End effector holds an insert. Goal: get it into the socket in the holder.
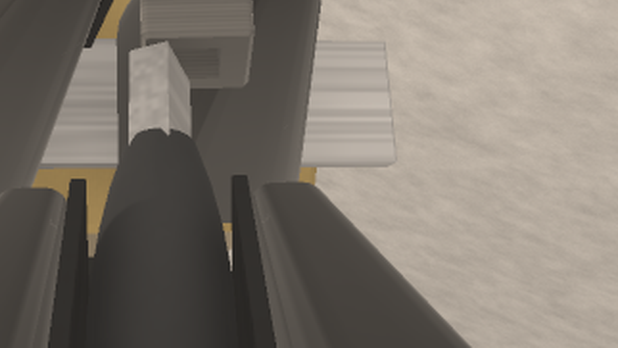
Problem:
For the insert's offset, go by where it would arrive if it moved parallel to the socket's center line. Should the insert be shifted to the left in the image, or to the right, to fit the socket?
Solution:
It should be shifted to the right.

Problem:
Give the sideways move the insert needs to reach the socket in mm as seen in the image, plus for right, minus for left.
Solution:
+3.0 mm

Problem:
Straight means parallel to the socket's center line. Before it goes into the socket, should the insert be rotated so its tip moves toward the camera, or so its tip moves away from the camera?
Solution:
It should be rotated so its tip moves toward the camera.

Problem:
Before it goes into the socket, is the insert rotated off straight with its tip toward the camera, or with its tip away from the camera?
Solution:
It's rotated with its tip away from the camera.

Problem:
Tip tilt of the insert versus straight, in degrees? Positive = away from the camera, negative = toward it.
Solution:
+16°

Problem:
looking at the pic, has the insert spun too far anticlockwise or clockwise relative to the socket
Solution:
anticlockwise

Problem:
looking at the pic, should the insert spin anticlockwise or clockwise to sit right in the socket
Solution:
clockwise

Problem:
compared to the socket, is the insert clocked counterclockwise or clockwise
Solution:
counterclockwise

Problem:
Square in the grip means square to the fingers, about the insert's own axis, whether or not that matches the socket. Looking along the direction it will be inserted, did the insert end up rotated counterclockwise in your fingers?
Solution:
Yes

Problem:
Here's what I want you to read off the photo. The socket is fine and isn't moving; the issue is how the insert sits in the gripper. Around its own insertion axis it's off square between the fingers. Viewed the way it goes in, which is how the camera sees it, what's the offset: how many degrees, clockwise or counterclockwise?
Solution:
20 degrees counterclockwise

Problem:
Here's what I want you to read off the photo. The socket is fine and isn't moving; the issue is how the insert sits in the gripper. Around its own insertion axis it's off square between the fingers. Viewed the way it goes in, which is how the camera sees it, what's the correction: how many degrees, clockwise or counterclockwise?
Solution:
20 degrees clockwise

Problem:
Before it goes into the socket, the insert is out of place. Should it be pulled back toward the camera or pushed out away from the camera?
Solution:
Pushed out
